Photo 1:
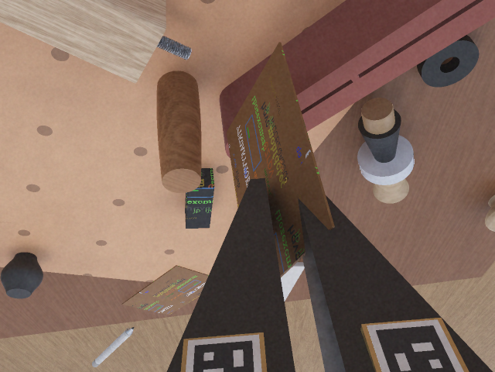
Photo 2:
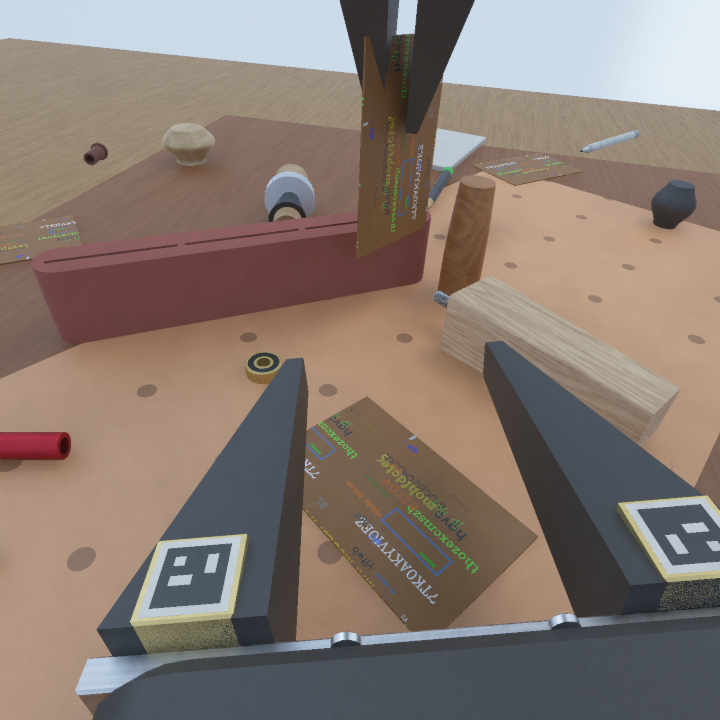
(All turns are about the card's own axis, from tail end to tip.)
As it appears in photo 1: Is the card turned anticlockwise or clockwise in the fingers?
clockwise
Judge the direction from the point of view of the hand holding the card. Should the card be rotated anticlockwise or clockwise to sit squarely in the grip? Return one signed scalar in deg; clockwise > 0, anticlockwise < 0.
-28
